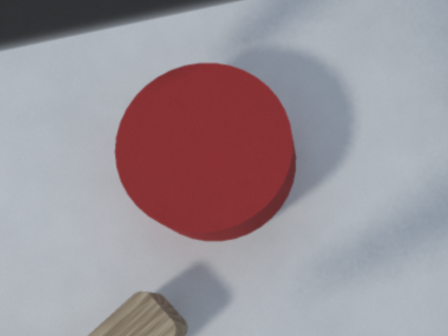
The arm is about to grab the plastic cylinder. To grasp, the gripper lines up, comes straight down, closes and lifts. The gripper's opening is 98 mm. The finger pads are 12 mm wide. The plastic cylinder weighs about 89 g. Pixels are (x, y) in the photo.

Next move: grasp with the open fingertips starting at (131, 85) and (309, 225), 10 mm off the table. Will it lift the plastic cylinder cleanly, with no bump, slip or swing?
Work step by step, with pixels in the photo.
Way in: clear.
The fingers overlap it by 17 mm from their tips.
Width at the pads: 68 mm
Once gripped, the pads press on it head-on.
Weight: about 89 g
Center of mass: (210, 154), 3 mm horizontally from the middle of where it's gripped
The pads can hold that.
Answer: Yes.
